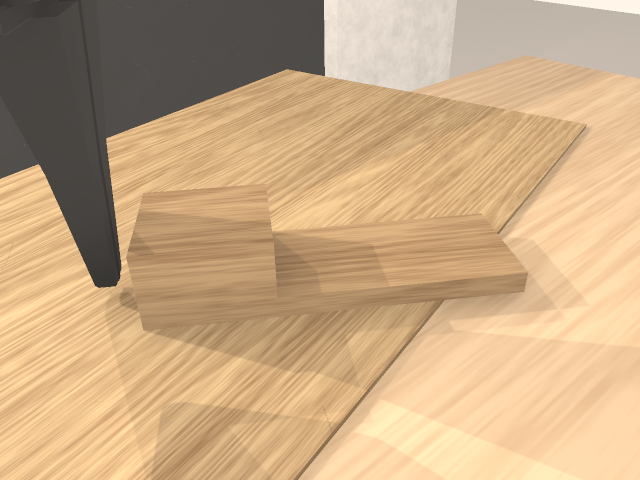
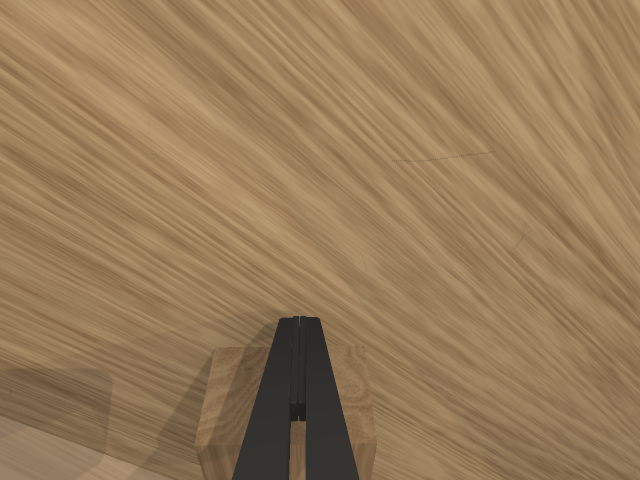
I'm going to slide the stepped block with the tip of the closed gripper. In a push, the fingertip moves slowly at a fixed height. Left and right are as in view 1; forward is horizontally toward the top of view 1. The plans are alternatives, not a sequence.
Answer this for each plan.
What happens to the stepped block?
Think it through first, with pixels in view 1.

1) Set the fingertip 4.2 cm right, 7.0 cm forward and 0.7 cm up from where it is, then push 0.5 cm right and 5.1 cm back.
Center of mass: [275, 255]
Path: [224, 193] to [219, 243]
Looking along the push, its line passes 2.6 cm right of the center of mass.
Pushing on the right turns it counterclockwise.
Answer: It slides, and turns counterclockwise by about 10° (seen from above).

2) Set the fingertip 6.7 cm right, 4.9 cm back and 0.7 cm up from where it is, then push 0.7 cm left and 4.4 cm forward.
Center of mass: [275, 255]
Path: [244, 339] to [240, 271]
Looking along the push, its line passes 1.6 cm left of the center of mass.
Pushing on the left turns it clockwise.
Answer: It slides, and turns clockwise by about 15° (seen from above).

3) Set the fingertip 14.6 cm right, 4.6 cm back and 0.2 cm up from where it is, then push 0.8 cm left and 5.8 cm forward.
Center of mass: [275, 255]
Path: [457, 343] to [414, 257]
Looking along the push, its line passes 6.4 cm right of the center of mass.
Pushing on the right turns it counterclockwise.
Answer: It slides, and turns counterclockwise by about 15° (seen from above).

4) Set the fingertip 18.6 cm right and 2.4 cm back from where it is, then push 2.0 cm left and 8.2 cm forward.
Center of mass: [275, 255]
Path: [542, 309] to [454, 212]
Looking along the push, its line passes 10.1 cm right of the center of mass.
Pushing on the right turns it counterclockwise.
Answer: It slides, and turns counterclockwise by about 30° (seen from above).

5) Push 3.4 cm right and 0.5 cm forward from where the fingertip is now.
Center of mass: [275, 255]
Path: [109, 279] to [187, 272]
Looking along the push, its line passes 0.4 cm left of the center of mass.
That leaves almost no lever to turn it.
Answer: It slides along with almost no turn.
